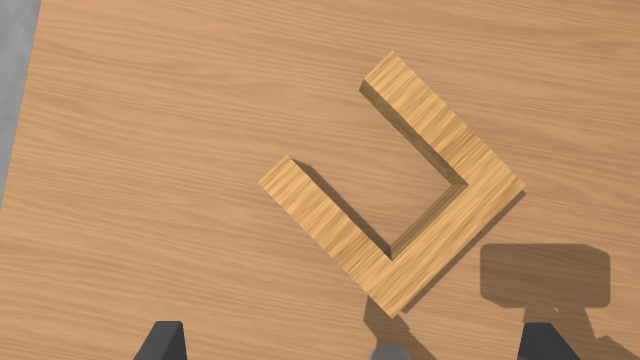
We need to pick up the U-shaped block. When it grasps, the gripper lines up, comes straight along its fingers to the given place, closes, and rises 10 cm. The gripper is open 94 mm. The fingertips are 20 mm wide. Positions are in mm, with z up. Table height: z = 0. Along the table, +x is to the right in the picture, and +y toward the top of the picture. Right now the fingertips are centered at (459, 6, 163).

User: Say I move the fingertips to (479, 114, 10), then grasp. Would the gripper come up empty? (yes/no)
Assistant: yes

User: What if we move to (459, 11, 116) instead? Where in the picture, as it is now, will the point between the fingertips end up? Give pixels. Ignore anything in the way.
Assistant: (342, 290)

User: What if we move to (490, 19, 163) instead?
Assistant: (463, 307)
